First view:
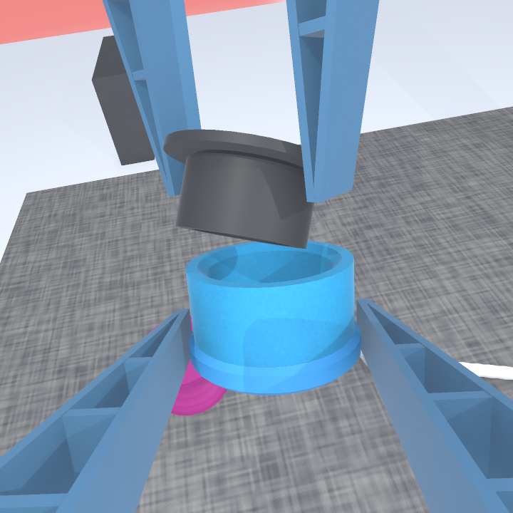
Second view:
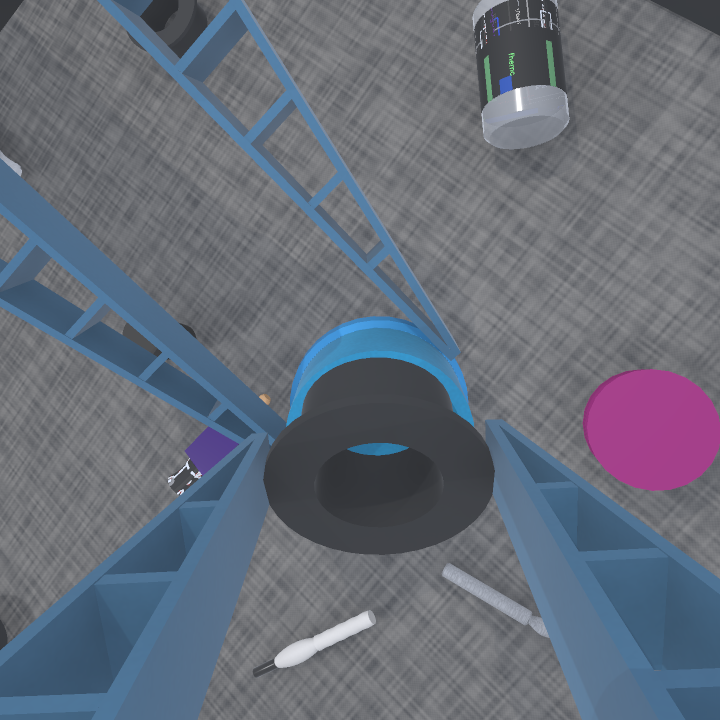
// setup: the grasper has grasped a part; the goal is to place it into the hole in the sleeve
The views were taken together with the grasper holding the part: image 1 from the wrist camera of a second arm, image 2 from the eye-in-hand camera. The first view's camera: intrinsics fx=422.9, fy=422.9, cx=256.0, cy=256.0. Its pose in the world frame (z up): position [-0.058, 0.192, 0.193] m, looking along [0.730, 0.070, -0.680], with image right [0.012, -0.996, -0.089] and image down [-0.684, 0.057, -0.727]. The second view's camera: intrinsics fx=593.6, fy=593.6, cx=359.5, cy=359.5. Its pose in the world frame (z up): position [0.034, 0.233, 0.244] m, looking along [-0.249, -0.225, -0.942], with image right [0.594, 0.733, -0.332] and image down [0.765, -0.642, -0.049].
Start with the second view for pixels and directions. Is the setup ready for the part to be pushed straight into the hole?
No. Swing the part's back end 20° to the near side, pivoting on its leading end. Move the part 9.1 mm to the far side. Then slide it straight in.
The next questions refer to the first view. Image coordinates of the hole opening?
(268,259)
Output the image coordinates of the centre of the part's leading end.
(241,237)
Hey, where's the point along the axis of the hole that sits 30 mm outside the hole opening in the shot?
(260,132)
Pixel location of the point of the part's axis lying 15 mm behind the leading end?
(252,172)
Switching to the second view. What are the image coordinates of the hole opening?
(379,441)
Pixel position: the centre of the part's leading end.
(377,416)
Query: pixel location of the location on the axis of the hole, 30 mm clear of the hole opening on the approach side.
(382,520)
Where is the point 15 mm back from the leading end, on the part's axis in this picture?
(378,474)
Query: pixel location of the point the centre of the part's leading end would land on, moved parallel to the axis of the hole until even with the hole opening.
(376,402)
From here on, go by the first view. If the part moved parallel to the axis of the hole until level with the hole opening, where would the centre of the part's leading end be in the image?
(243,269)
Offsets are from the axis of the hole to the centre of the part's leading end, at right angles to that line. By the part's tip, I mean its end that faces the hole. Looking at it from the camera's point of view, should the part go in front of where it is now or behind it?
behind
